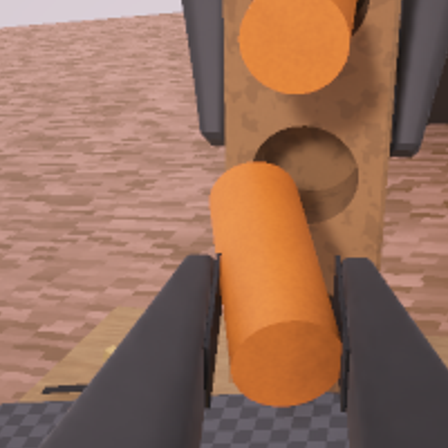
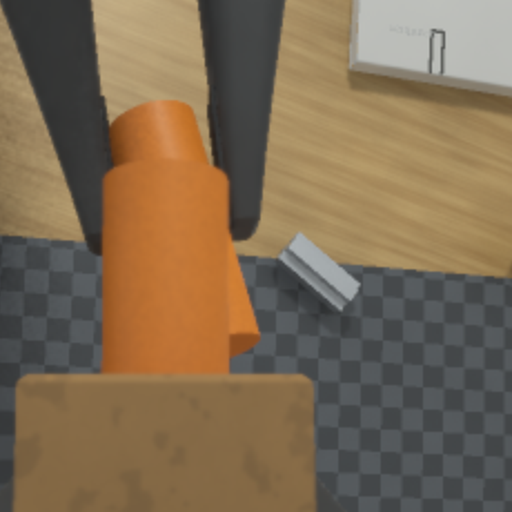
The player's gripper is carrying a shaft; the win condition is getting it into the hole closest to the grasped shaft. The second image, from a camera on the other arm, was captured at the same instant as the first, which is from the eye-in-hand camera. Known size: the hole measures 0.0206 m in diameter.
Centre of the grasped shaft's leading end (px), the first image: [253, 200]
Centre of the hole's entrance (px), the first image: [304, 176]
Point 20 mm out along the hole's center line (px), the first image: [293, 225]
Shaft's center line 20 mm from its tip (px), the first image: [267, 267]
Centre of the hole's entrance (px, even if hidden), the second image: [165, 419]
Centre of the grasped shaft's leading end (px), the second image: [213, 351]
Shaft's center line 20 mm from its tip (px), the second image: [183, 242]
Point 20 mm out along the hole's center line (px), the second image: [165, 301]
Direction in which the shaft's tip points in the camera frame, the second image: [0.25, 0.94, -0.21]
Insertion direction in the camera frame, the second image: [0.00, 0.99, -0.11]
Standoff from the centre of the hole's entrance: 12 mm
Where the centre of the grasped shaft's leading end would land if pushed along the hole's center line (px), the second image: [214, 419]
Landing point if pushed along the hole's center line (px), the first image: [262, 173]
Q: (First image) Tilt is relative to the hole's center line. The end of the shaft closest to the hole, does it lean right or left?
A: It leans left.
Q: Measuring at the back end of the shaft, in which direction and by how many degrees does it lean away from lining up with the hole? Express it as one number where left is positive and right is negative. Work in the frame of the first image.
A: -16°
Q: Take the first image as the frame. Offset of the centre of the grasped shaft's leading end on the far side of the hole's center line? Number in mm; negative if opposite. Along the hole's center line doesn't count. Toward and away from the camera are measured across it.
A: 2
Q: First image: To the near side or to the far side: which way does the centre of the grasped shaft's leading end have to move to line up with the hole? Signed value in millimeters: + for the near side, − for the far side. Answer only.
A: 2
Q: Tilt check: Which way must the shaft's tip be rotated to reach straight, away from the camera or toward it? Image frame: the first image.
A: The tip must be rotated 3° away from the camera.
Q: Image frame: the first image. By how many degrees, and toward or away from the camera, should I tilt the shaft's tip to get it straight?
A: 3 degrees, away from the camera.
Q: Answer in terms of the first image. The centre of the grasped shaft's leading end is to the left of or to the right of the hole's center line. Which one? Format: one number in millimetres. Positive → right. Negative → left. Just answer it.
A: -8
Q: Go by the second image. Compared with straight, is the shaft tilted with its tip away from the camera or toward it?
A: It's tilted with its tip toward the camera.
